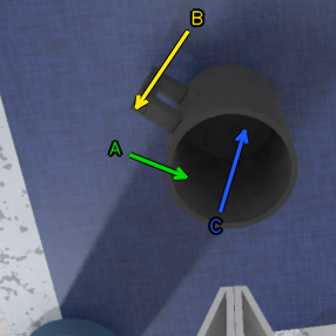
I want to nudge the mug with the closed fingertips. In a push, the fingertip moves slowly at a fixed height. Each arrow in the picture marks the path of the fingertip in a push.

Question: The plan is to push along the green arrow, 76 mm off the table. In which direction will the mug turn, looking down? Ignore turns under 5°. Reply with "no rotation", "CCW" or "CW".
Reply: CCW
